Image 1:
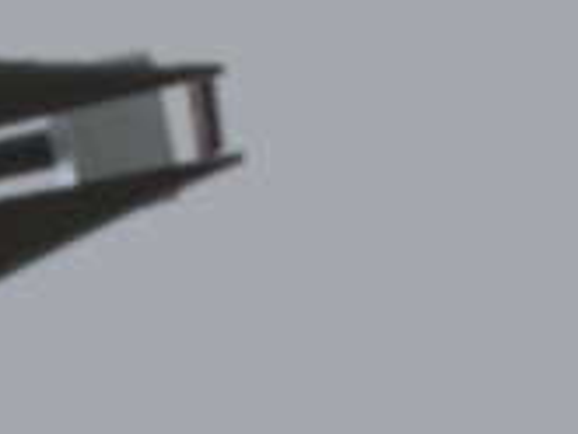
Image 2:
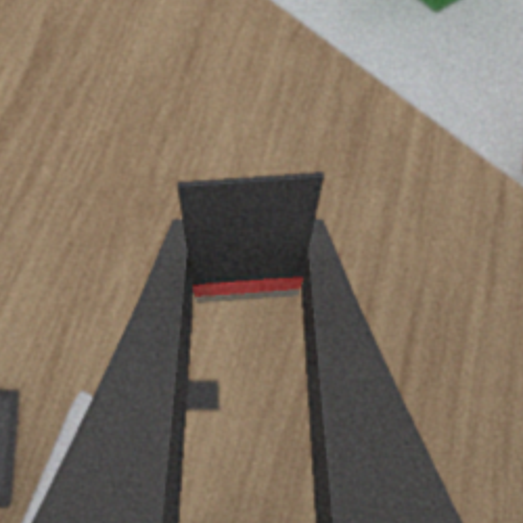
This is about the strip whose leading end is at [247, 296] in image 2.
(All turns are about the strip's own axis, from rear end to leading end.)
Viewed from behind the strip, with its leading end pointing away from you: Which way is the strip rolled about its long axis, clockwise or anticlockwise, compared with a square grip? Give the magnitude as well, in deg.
Anticlockwise, 4.6°
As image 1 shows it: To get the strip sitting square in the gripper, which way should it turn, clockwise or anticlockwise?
Anticlockwise
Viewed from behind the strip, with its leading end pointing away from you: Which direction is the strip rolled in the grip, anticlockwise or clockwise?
Anticlockwise
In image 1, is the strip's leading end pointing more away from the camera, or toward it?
Toward
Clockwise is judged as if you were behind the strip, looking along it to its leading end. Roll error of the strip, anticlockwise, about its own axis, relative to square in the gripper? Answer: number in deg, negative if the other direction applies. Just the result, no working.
4.6
